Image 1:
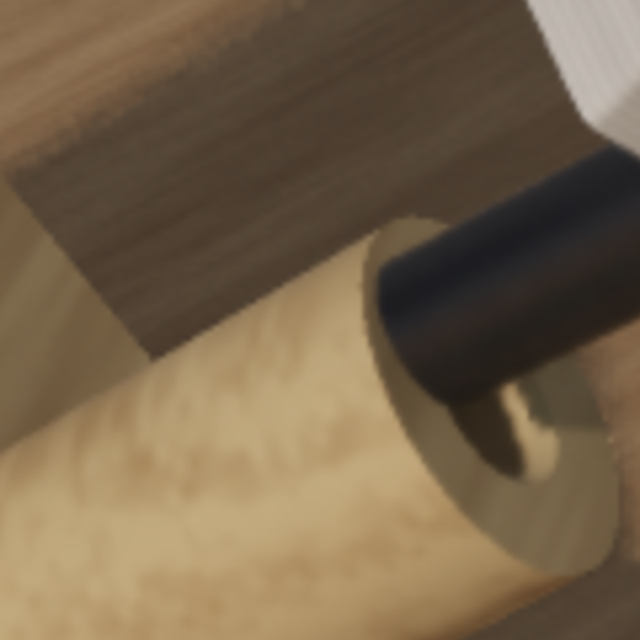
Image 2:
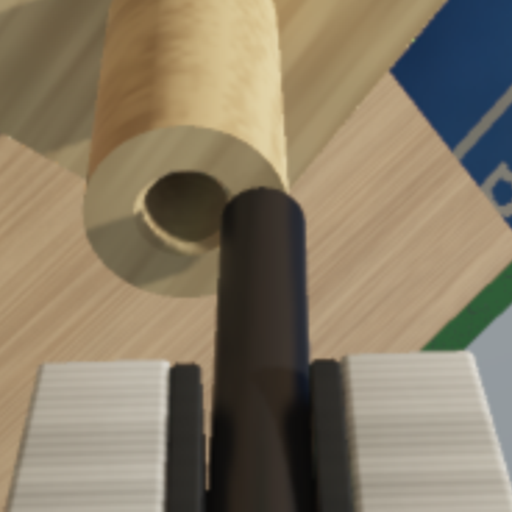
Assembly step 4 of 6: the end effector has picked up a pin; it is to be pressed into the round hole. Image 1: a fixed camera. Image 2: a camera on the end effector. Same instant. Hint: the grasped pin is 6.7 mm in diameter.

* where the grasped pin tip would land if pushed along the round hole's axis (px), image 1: (398, 349)
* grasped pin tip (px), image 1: (427, 333)
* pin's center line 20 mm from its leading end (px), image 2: (260, 459)
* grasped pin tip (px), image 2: (263, 223)
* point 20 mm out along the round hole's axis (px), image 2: (177, 448)
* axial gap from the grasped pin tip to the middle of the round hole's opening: 1.5 mm

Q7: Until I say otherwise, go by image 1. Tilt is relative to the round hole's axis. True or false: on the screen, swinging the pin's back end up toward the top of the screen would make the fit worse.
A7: False

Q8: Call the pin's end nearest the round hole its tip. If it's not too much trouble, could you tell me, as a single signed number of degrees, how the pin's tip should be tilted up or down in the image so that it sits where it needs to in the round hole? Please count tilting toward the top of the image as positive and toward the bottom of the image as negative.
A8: -2°
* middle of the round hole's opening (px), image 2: (185, 213)

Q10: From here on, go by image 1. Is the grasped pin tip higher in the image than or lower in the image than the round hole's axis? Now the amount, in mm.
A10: higher, 3.5 mm

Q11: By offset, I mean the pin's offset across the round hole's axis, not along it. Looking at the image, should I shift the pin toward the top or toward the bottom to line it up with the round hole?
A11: Shift it toward the bottom of the image.

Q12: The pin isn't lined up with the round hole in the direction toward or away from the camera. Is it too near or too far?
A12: Too near

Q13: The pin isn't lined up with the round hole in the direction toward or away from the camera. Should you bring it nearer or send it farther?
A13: Farther
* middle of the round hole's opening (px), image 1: (492, 394)
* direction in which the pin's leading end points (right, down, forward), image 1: [-0.70, 0.41, 0.59]
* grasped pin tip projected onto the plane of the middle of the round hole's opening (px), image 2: (262, 209)
